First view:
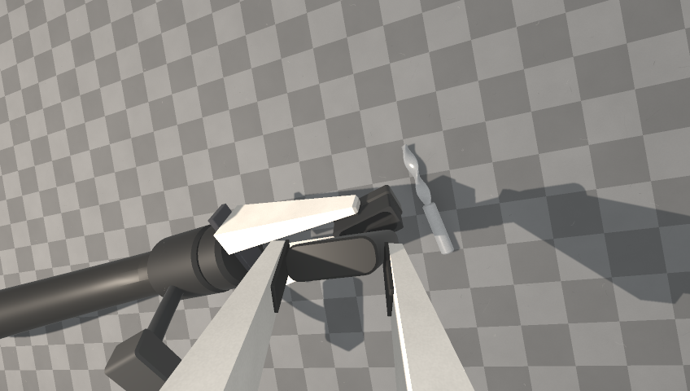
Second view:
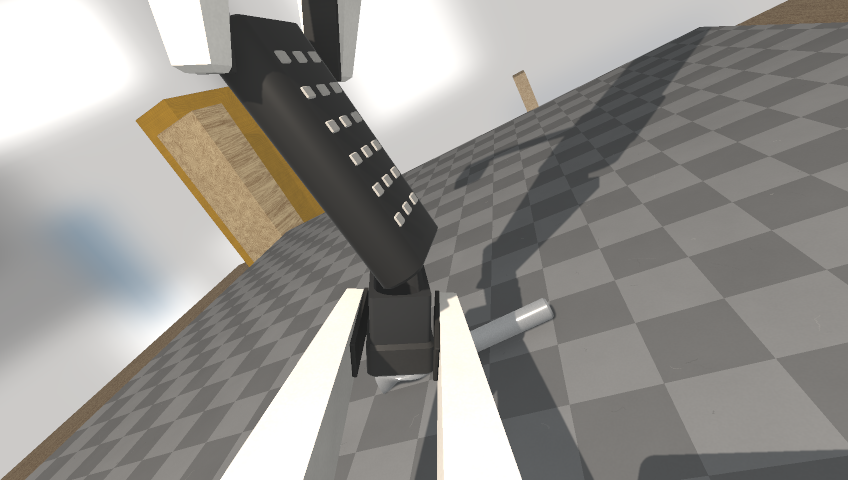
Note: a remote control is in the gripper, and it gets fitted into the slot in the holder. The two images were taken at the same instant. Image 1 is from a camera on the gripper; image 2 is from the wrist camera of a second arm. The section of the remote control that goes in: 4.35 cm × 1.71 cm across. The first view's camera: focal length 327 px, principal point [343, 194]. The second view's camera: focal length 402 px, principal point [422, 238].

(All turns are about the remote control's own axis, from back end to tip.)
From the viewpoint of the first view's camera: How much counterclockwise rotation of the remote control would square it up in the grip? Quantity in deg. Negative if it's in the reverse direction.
-9.3

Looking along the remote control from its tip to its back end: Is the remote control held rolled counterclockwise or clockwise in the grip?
clockwise
